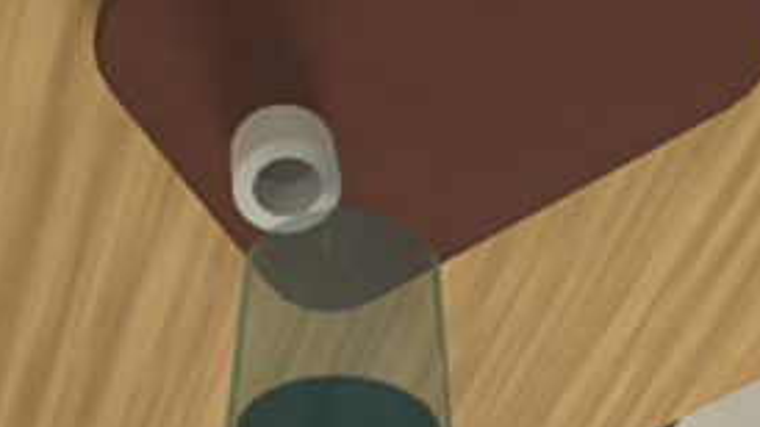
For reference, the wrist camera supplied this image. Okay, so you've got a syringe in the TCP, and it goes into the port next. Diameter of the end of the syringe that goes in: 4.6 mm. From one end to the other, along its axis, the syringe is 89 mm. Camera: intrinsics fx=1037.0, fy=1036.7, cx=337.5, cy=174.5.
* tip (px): (343, 213)
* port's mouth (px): (287, 187)
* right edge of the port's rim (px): (321, 181)
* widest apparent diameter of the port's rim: 70 px
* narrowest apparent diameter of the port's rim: 59 px
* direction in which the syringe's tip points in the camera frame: [0.02, -0.66, 0.75]
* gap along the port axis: 2 mm
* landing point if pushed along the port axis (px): (342, 206)
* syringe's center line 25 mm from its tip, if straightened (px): (373, 347)
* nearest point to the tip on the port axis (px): (288, 194)
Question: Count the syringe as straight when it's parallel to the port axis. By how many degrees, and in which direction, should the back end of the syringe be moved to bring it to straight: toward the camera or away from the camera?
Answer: 9°, toward the camera
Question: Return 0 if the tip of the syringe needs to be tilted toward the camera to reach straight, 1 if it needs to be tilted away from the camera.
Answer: 1
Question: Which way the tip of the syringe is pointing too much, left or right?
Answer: It points too much to the right.
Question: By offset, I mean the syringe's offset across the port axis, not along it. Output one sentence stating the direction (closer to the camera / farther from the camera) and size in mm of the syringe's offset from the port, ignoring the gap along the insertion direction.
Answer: The syringe is 4 mm farther from the camera.
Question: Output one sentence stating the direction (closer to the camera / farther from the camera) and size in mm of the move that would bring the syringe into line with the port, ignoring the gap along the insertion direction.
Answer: Move it 4 mm closer to the camera.
